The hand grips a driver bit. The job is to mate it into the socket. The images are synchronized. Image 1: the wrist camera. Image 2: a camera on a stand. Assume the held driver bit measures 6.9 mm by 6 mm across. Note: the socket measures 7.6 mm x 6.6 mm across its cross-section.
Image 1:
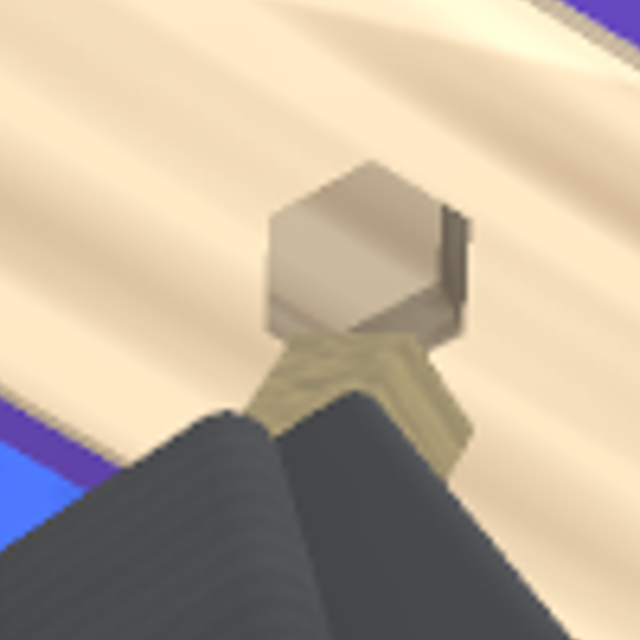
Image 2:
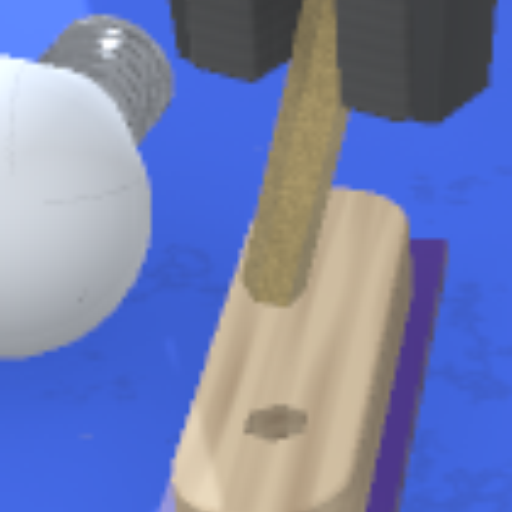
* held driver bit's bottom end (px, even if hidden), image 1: [363, 422]
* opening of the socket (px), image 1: [366, 275]
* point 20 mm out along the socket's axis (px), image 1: [428, 420]
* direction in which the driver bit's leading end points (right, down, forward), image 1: [0.28, -0.46, 0.84]
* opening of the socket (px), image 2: [276, 422]
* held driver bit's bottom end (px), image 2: [272, 288]
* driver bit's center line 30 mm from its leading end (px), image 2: [322, 76]
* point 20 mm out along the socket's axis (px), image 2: [260, 269]
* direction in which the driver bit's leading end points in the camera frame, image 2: [-0.32, 0.65, 0.69]
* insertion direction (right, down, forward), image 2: [-0.04, 0.81, 0.59]
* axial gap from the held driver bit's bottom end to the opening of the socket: 18 mm
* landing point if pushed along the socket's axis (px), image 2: [286, 429]
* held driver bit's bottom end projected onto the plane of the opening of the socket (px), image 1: [313, 289]

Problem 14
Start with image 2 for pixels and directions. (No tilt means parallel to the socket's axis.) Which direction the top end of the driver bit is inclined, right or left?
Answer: It is inclined to the right.

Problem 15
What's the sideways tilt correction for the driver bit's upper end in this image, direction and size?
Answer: Left, 13.4°

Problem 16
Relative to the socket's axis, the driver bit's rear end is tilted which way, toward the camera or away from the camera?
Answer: toward

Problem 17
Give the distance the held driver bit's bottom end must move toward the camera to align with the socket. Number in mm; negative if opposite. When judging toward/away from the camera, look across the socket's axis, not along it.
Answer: -2

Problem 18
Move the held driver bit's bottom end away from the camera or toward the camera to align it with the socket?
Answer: away

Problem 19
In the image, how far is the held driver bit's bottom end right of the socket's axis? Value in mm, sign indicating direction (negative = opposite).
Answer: 1
